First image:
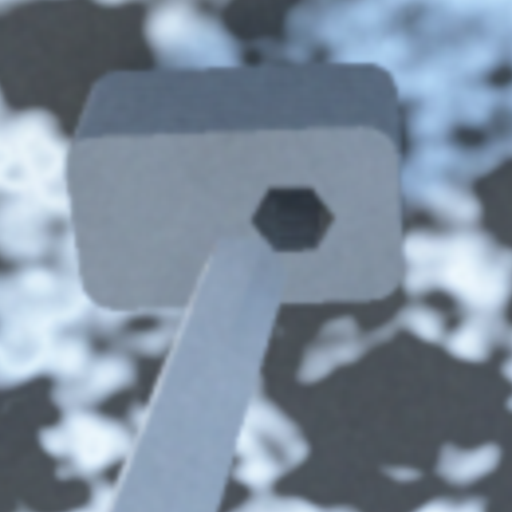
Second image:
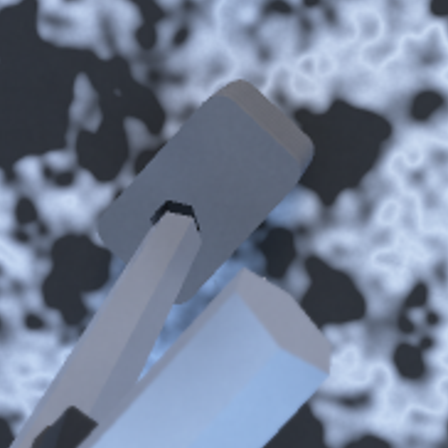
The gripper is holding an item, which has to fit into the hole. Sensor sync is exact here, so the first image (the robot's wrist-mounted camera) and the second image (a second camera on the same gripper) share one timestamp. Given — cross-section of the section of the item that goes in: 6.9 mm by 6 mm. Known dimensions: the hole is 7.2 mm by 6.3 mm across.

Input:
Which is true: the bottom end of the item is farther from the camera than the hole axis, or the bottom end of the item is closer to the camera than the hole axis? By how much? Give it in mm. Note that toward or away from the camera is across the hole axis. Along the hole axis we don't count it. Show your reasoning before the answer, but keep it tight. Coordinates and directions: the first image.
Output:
The first image: tip at (245, 270), hole at (292, 219)
The second image: tip at (175, 236), hole at (175, 224)
Let g be the gap along the axis, d the offset away from the first image's camera, and s the offset to the right in the first image
s ≈ -3.2 mm
In the first image it looks 4.4 mm out along the axis: 0.49 g + 0.87 d + 0.02 s = 4.4
In the second image it looks 1.1 mm across the axis (right is positive): -0.98 d - 0.19 s = 1.1
Solving: g = 10.0 mm, d = -0.5 mm
So: 0.5 mm closer
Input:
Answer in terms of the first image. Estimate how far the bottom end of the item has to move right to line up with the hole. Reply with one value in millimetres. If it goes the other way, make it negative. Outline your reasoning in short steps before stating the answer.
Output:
Tip at (245, 270), hole at (292, 219)
Gap along the axis ≈ 9.8 mm
Pushed straight in, it lands at (255, 209)
Its miss has a component of 38.3 px left
Scale that way ≈ 11.94 px/mm
Offset = 38.3 / 11.94 = 3.2 mm
So: 3.2
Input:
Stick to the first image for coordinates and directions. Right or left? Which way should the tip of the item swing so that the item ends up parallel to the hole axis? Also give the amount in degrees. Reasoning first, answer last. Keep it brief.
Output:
Tip at (245, 270)
20 mm back along its center line: (198, 403)
If it were straight, that would be at (222, 421)
The difference has a component of 25.3 px left
At about 14.79 px/mm, that's 25.3 / 14.79 = 1.7 mm
Its back end leans asin(1.7 / 20) = 5° that way, so its tip points right
So: 5° left
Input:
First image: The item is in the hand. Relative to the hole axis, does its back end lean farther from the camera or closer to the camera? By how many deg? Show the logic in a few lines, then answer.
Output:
If it were straight, the item would be seen about 32° from end-on
It's seen about 29° from end-on
Its back end leans 32 - 29 = 3° closer to the camera, so its tip points farther from the camera
So: 3° closer
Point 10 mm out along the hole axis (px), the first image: (285, 281)
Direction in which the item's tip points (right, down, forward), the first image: [0.02, -0.38, 0.93]
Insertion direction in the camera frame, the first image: [-0.05, -0.44, 0.89]
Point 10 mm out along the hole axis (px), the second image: (153, 247)
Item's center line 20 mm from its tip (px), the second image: (145, 291)
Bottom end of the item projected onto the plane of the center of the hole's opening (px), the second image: (195, 214)
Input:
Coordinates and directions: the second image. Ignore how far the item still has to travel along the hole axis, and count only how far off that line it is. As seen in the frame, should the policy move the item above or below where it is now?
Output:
Below
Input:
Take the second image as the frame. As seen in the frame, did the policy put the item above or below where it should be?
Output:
Above
